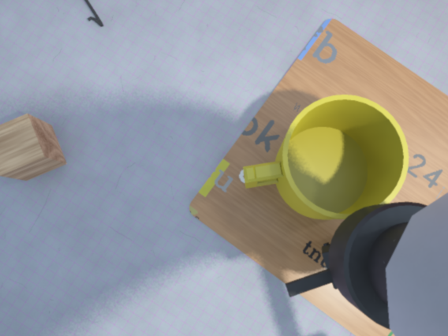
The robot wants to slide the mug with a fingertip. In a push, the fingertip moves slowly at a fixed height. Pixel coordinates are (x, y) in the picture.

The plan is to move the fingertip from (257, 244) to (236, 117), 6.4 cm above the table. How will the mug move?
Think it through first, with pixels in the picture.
In the picture, it goes mostly up.
The center of mass is at (323, 167). Projected to the push's height, it's at (331, 161).
The push's line passes left of the center of mass.
Pushing up, left of the center of mass, turns it clockwise.
Answer: It slides, and turns clockwise by about 40° (seen from above).
